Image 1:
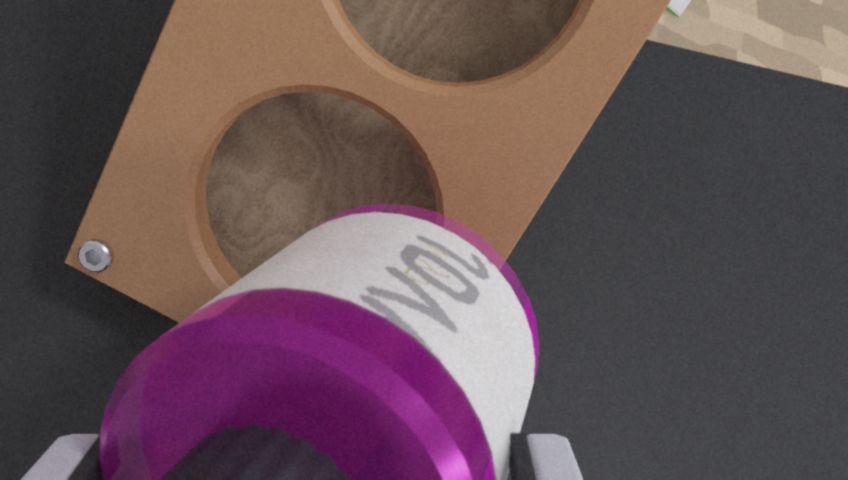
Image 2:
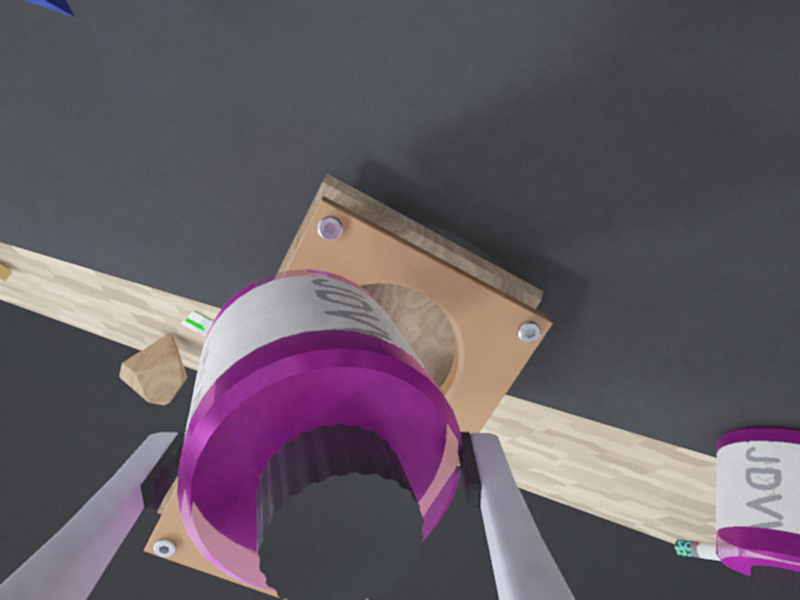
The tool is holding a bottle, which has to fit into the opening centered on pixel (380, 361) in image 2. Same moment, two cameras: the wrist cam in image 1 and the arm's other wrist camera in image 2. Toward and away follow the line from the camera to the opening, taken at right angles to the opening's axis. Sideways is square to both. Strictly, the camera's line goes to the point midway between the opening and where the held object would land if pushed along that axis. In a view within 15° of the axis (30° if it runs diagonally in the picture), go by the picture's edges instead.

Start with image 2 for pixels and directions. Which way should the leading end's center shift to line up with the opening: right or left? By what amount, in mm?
right, 20 mm

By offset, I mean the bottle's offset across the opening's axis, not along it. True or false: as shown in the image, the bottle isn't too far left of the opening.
False

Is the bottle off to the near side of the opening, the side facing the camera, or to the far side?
near

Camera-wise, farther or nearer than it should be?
Nearer

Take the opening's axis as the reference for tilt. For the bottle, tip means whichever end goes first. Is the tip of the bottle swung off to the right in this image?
No.

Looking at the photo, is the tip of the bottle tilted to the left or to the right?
To the left.
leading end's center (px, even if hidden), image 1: [403, 333]
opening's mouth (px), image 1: [313, 217]
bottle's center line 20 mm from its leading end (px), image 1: [362, 390]
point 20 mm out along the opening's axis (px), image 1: [287, 251]
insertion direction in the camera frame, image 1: [0.07, -0.31, 0.95]
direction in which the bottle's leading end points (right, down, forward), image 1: [0.26, -0.29, 0.92]
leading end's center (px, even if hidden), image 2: [302, 357]
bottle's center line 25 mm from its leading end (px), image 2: [314, 410]
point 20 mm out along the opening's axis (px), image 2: [383, 394]
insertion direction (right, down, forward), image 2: [-0.07, -0.32, 0.95]
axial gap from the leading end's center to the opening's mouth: 23 mm
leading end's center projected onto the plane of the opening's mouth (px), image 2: [311, 323]
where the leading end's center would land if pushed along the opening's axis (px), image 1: [414, 281]
